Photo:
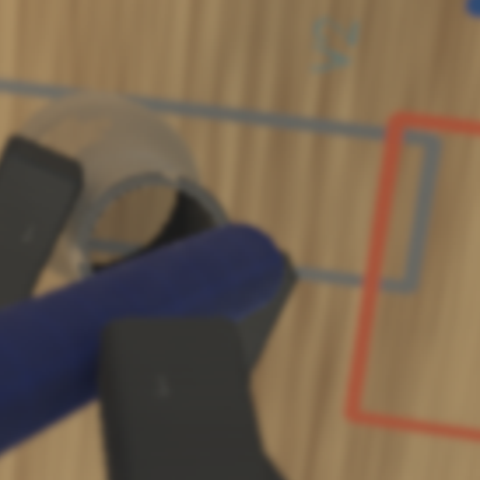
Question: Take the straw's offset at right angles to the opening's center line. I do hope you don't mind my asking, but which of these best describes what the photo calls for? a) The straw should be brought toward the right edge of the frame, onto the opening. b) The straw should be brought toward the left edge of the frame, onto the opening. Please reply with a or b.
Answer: b
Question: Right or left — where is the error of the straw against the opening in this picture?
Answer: Right
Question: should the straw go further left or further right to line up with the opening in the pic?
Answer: further left
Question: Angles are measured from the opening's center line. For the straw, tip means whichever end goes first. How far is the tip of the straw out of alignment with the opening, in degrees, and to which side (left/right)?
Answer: 22 degrees, right
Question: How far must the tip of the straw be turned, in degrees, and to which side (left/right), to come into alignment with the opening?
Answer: 22 degrees, left
